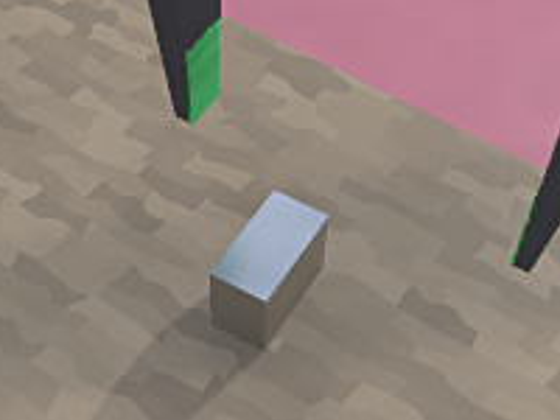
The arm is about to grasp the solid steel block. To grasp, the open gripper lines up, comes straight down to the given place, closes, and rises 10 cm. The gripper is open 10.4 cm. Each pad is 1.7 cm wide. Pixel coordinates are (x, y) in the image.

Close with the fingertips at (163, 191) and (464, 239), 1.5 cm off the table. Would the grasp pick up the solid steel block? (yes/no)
no
